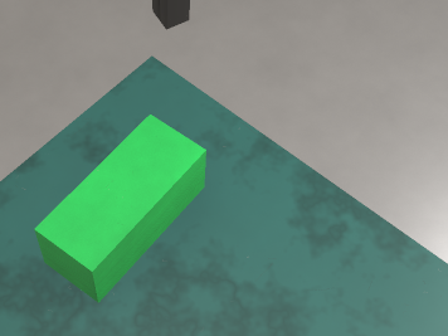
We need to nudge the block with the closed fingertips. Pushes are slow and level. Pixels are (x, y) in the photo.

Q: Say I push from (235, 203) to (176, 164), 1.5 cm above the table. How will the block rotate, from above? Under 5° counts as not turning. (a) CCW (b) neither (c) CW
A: a
